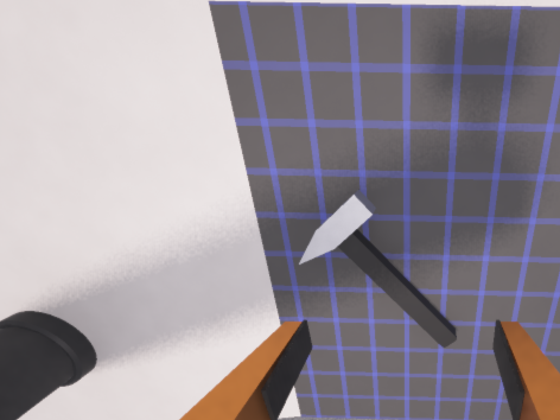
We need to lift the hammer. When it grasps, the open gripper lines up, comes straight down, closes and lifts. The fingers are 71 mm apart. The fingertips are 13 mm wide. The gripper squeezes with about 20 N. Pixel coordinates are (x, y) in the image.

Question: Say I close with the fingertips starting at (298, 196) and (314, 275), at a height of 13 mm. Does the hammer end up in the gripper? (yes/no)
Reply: yes
